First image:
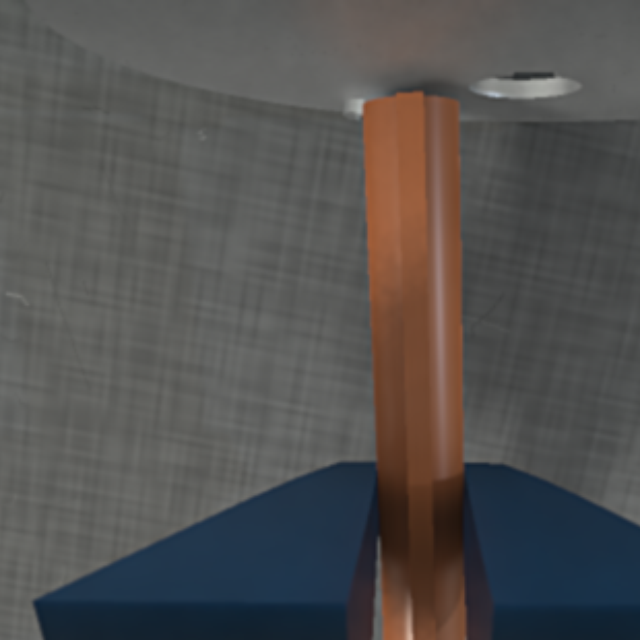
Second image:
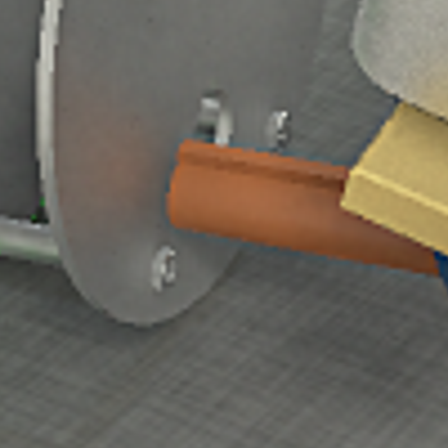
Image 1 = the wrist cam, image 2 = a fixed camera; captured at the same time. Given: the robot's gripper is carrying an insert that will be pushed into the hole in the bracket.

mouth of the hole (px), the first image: x=525, y=87
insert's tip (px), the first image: x=410, y=104
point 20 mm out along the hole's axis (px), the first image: x=519, y=272
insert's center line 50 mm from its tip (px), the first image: x=421, y=528
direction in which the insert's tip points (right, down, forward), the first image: [-0.02, -0.96, -0.26]
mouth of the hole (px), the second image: x=212, y=132
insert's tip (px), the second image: x=184, y=189
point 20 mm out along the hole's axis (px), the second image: x=345, y=158
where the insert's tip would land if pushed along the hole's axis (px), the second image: x=173, y=186
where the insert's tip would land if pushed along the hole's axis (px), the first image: x=410, y=87
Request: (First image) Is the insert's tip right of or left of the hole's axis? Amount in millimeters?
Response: left, 12.8 mm
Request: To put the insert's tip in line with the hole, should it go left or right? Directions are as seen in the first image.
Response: right
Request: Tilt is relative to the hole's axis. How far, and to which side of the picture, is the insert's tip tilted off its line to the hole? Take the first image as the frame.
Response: 2° to the left
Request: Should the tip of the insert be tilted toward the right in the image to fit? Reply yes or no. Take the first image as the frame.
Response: yes
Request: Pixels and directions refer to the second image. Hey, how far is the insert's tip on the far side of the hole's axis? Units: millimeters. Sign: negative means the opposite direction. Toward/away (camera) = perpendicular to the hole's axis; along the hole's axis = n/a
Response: -9.7
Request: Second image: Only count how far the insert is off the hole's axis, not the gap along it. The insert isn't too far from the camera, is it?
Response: No, it isn't.
